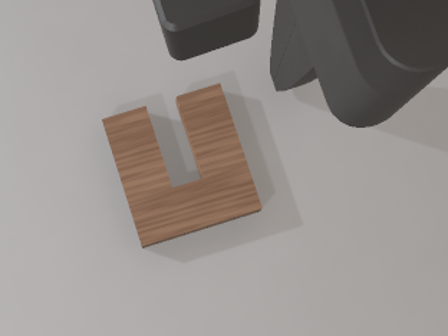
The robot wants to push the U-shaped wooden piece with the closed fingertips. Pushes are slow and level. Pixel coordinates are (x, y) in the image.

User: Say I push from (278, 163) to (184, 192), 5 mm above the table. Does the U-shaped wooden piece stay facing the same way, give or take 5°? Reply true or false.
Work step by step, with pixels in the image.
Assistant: In the image, it goes mostly left.
The center of mass is at (182, 170).
The push's line passes below the center of mass.
Pushing left, below the center of mass, turns it clockwise.
Answer: false
